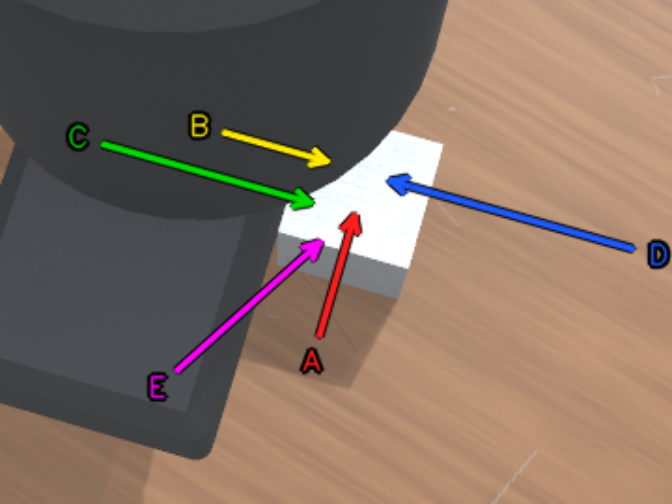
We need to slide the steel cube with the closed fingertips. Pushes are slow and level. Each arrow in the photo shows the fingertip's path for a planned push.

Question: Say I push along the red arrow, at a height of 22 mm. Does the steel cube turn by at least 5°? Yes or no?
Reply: No

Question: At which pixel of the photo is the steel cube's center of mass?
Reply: (357, 206)

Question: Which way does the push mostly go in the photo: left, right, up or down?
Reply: up

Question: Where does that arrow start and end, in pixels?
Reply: From (319, 335) to (354, 216)
